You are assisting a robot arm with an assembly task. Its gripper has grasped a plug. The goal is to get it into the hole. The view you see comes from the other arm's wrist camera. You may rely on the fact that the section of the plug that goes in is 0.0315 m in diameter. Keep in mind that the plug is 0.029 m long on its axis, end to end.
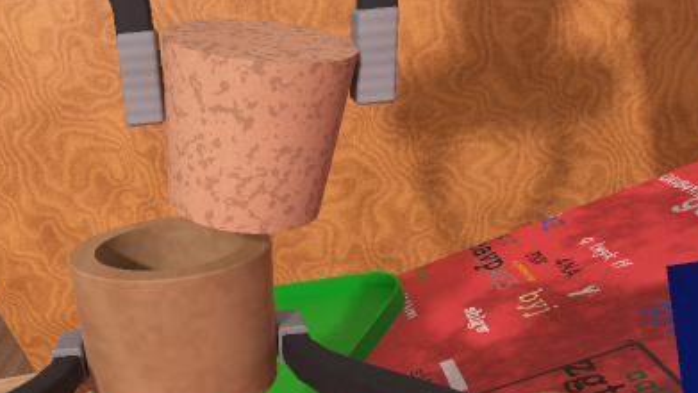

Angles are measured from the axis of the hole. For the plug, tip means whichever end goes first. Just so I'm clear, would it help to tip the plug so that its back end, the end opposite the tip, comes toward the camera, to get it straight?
No

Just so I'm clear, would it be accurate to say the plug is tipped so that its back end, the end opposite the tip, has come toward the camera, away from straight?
Yes

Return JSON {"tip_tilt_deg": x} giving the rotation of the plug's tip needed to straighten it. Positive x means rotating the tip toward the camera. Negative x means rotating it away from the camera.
{"tip_tilt_deg": 8.3}

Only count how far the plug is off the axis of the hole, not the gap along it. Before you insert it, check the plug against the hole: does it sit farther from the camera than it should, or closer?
Closer

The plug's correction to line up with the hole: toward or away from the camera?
Away

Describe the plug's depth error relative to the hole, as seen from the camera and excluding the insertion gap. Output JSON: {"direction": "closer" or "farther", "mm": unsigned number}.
{"direction": "closer", "mm": 9}

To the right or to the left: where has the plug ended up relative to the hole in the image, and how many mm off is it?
To the right, 16 mm

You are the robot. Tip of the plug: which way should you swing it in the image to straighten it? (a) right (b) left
a

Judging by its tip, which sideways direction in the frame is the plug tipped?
Left

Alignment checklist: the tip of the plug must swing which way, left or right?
right
